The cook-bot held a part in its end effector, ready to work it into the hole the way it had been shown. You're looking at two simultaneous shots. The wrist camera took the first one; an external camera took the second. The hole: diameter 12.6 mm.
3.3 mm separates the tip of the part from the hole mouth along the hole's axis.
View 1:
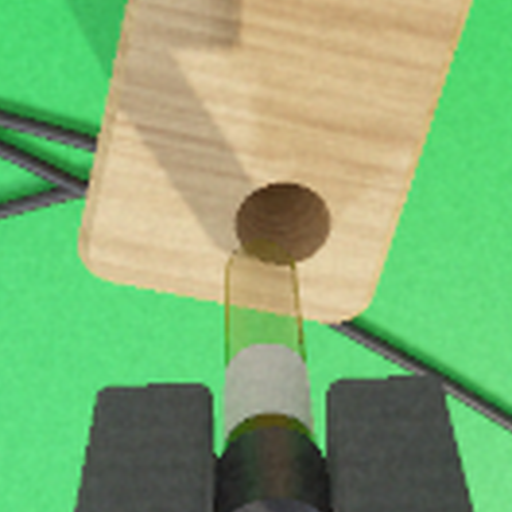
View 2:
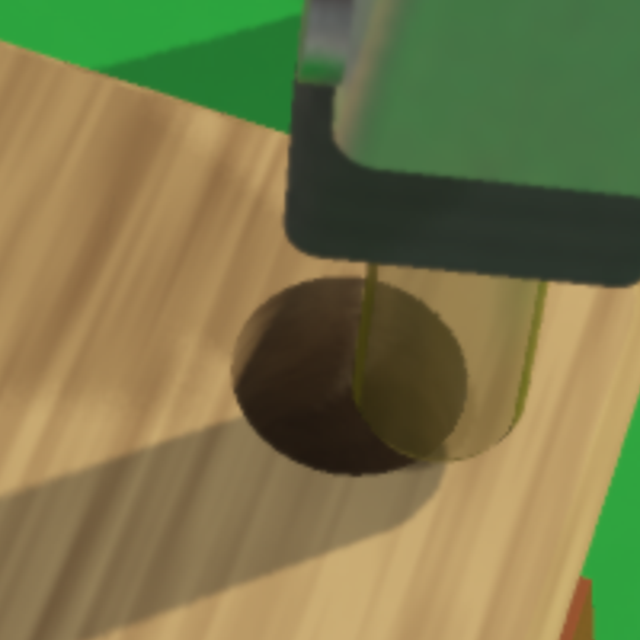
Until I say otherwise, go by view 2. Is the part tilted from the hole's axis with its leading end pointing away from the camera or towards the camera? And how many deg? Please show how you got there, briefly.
Leading end at [438, 395]
10 mm back along its center line: [456, 282]
If it were straight, that would be at [467, 286]
The difference has a component of 1.5 px away from the camera
At about 16.28 px/mm, that's 1.5 / 16.28 = 0.1 mm
Its tail end leans asin(0.1 / 10) = 1° that way, so its leading end points towards the camera
Answer: Towards, 1°
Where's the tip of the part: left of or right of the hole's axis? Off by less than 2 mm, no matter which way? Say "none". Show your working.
Leading end at [438, 395], hole at [350, 374]
Gap along the axis ≈ 3.3 mm
Pushed straight in, it lands at [429, 430]
Its miss has a component of 90.4 px right
Scale that way ≈ 19.0 px/mm
Offset = 90.4 / 19.0 = 4.8 mm
Answer: Right
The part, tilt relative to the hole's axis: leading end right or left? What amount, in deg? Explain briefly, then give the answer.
Leading end at [438, 395]
10 mm back along its center line: [456, 282]
If it were straight, that would be at [467, 286]
The difference has a component of 11.0 px left
At about 19.94 px/mm, that's 11.0 / 19.94 = 0.6 mm
Its tail end leans asin(0.6 / 10) = 3° that way, so its leading end points right
Answer: Right, 3°
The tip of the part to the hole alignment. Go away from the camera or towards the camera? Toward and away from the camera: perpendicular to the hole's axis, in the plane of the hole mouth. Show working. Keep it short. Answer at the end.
View 2: leading end at [438, 395], hole at [350, 374]
View 1: leading end at [260, 268], hole at [283, 224]
Let g be the gap along the axis, d the offset away from view 2's camera, and s the offset to the right in view 2
s ≈ 4.8 mm
In view 2 it looks -0.1 mm out along the axis: 0.56 g + 0.83 d - 0.02 s = -0.1
In view 1 it looks -3.2 mm across the axis (right is positive): 0.98 d - 0.19 s = -3.2
Solving: g = 3.5 mm, d = -2.3 mm
Answer: Away
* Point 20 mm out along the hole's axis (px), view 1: [288, 324]
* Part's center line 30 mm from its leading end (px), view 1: [269, 432]
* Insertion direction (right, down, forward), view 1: [-0.02, -0.37, 0.93]
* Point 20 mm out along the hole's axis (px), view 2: [402, 150]
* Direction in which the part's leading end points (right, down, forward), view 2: [-0.17, 0.67, 0.73]
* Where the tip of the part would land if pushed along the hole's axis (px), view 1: [260, 253]
